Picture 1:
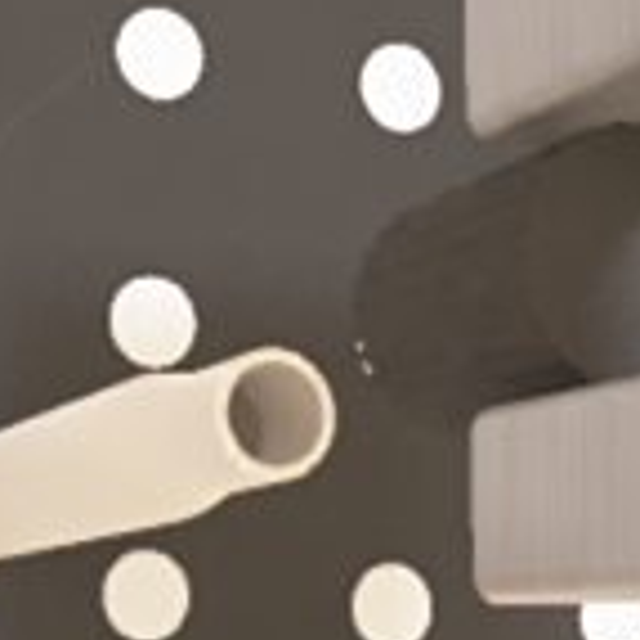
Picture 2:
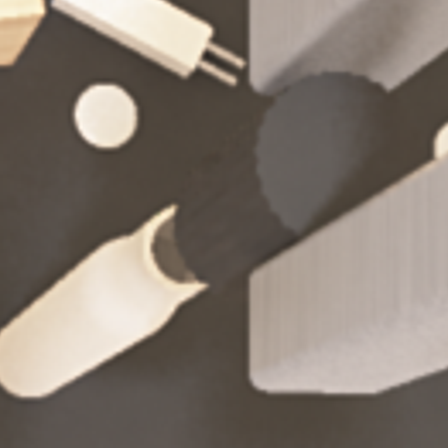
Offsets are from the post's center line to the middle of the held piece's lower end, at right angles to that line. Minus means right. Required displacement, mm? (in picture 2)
-2.0 mm
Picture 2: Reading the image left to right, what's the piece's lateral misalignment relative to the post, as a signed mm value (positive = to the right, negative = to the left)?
-2.0 mm
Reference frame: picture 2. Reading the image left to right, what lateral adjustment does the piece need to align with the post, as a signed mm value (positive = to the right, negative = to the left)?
+2.0 mm
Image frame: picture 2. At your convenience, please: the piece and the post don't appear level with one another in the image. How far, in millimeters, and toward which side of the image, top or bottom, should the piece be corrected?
Toward the top, 3.6 mm
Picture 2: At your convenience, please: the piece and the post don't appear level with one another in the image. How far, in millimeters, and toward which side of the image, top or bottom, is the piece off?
Toward the bottom, 3.6 mm
